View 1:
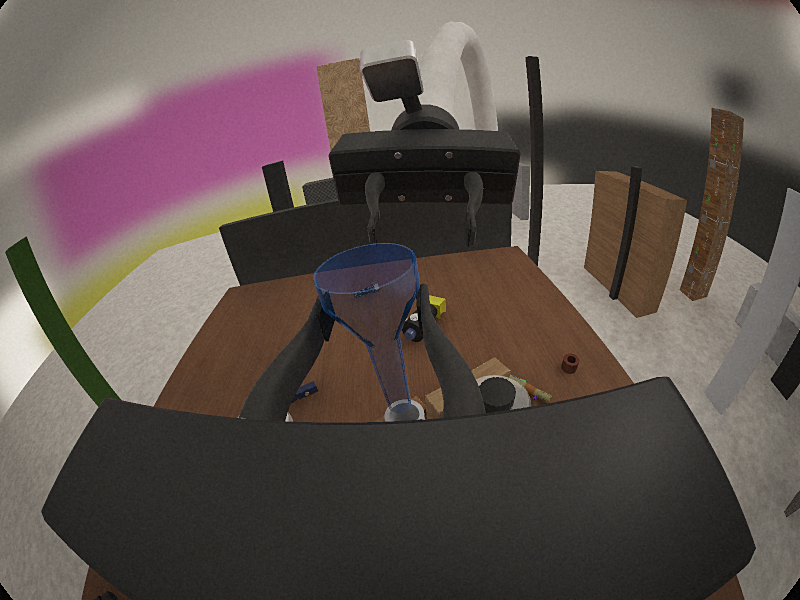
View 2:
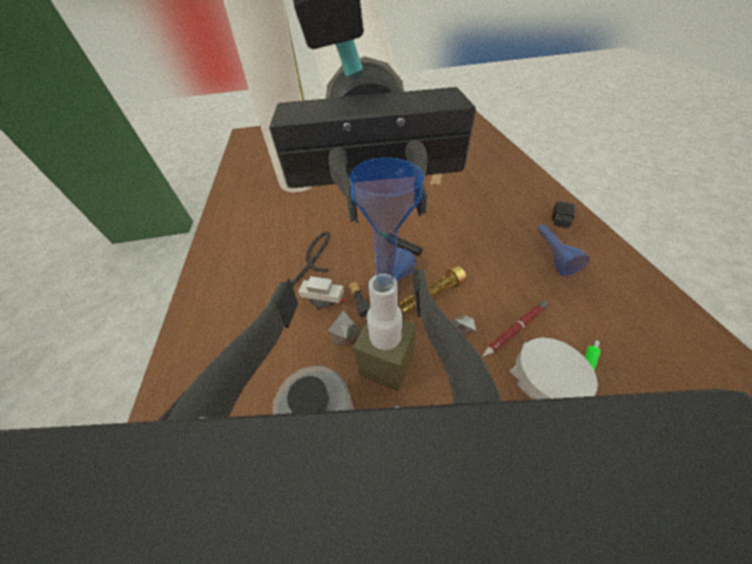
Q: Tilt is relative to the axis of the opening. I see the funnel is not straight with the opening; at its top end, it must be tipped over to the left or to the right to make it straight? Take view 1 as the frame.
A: It must be tipped to the right.
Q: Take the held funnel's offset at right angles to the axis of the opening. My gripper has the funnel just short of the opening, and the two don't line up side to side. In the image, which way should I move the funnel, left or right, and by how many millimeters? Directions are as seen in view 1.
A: Right, 1.1 mm
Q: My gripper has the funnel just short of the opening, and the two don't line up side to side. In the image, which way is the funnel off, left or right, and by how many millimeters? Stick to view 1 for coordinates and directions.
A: Left, 1.1 mm
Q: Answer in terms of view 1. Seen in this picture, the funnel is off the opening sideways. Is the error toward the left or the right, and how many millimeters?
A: Toward the left, 1.1 mm
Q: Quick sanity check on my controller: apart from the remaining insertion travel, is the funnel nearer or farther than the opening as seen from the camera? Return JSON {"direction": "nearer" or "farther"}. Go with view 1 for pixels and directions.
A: {"direction": "farther"}
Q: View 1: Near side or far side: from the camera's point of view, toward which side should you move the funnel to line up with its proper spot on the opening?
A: Near side
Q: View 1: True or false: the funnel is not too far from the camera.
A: False
